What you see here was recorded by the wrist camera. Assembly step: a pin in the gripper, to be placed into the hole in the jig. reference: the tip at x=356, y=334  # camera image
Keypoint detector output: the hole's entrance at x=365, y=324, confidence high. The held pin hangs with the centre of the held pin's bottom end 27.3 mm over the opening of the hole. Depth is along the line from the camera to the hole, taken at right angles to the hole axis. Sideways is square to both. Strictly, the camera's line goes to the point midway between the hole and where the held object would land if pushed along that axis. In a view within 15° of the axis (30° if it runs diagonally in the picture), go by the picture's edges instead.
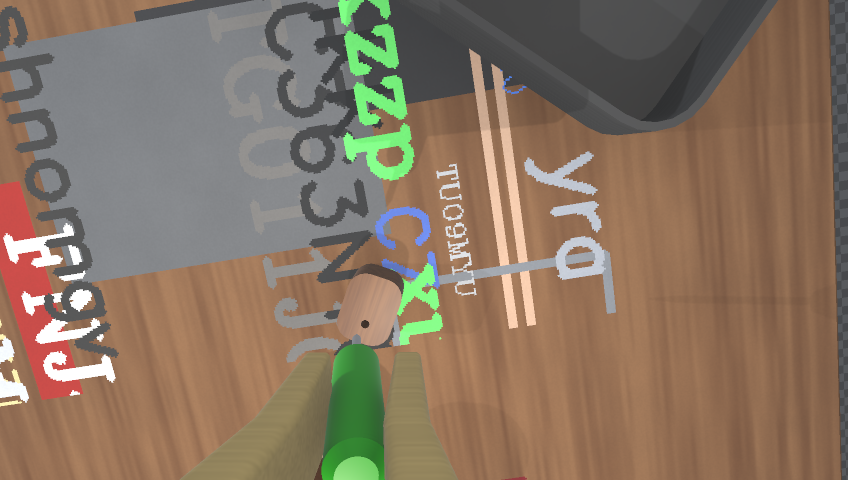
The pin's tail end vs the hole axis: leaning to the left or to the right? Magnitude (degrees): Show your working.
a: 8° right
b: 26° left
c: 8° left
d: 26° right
Tip at x=356, y=334
50 mm back along its center line: x=356, y=427
If it were straight, that would be at x=316, y=431
The difference has a component of 35.7 px to the right
At about 5.42 px/mm, that's 35.7 / 5.42 = 6.6 mm
Its tail end leans asin(6.6 / 50) = 8° that way, so its tip points to the left
Answer: a

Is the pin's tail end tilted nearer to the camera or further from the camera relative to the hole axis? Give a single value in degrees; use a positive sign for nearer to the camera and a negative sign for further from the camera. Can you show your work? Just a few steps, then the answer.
Tip at x=356, y=334
50 mm back along its center line: x=356, y=427
If it were straight, that would be at x=316, y=431
The difference has a component of 16.6 px nearer to the camera
At about 4.97 px/mm, that's 16.6 / 4.97 = 3.3 mm
Its tail end leans asin(3.3 / 50) = 4° that way, so its tip points further from the camera
Answer: +4

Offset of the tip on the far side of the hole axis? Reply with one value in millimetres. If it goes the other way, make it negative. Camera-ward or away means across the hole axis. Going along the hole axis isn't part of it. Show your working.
Tip at x=356, y=334, hole at x=365, y=324
Gap along the axis ≈ 27.3 mm
Pushed straight in, it lands at x=368, y=305
Its miss has a component of 18.7 px nearer to the camera
Scale that way ≈ 2.81 px/mm
Offset = 18.7 / 2.81 = 6.7 mm
Answer: -6.7
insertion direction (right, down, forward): [0.01, -0.17, 0.99]
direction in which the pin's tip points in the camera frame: [-0.13, -0.16, 0.98]
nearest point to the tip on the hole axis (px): x=352, y=356
